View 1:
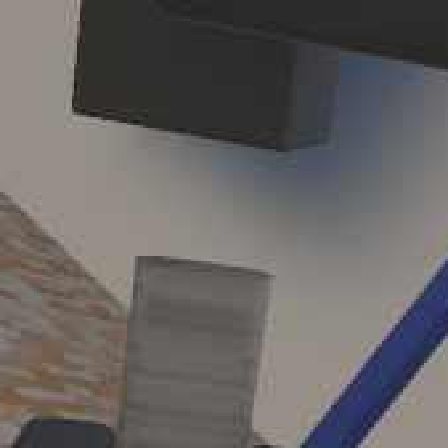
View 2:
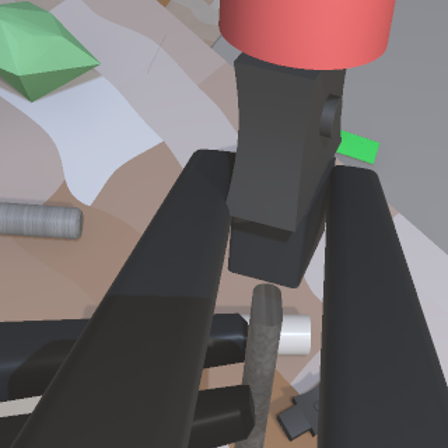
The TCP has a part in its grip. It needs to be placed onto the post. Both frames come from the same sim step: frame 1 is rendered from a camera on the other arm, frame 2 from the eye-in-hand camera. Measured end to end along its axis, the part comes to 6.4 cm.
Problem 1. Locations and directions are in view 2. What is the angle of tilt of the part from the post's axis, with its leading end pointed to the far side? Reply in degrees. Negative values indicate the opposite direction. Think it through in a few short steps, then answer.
If it were straight, the part would be seen about 53° from end-on
It's seen about 53° from end-on
Its tail end leans 53 - 53 = 0°
Answer: 0
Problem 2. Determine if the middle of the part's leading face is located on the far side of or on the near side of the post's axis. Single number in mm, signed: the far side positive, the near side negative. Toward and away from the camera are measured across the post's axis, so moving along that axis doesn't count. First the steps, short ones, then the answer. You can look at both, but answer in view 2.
View 2: leading end at [278, 250], post at [267, 304]
View 1: leading end at [201, 128], post at [204, 267]
Let g be the gap along the axis, d the offset away from view 2's camera, and s the offset to the right in view 2
s ≈ 0.4 mm
In view 2 it looks 7.7 mm out along the axis: 0.76 g + 0.65 d = 7.7
In view 1 it looks -1.4 mm across the axis (right is positive): -0.99 d + 0.13 s = -1.4
Solving: g = 8.9 mm, d = 1.5 mm
Answer: +1.5
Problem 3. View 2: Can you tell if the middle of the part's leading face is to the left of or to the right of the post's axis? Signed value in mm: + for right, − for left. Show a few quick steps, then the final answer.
Leading end at [278, 250], post at [267, 304]
Gap along the axis ≈ 8.9 mm
Pushed straight on, it lands at [271, 298]
Its miss has a component of 2.8 px right
Scale that way ≈ 6.89 px/mm
Offset = 2.8 / 6.89 = 0.4 mm
Answer: +0.4
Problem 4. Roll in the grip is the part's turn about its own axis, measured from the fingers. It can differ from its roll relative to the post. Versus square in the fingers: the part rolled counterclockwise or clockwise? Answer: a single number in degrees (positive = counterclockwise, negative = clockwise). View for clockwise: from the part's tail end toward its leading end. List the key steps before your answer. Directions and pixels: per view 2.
Across its leading end, its midline runs from [244, 241] to [312, 258]
Square in the fingers, that would run from [242, 245] to [313, 254]
So it's rolled about 13° clockwise
Answer: -13
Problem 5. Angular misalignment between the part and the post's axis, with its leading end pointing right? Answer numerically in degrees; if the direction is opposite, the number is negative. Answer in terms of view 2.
+1
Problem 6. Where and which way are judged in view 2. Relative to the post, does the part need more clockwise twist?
No.
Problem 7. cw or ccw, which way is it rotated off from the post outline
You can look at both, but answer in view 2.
cw
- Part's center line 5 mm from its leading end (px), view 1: [211, 49]
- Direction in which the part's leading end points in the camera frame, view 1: [-0.13, 0.91, 0.40]
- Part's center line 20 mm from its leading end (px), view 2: [293, 123]
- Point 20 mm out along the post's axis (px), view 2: [283, 188]
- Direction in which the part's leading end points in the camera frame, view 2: [-0.12, 0.79, 0.60]
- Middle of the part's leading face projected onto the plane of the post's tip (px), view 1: [185, 263]
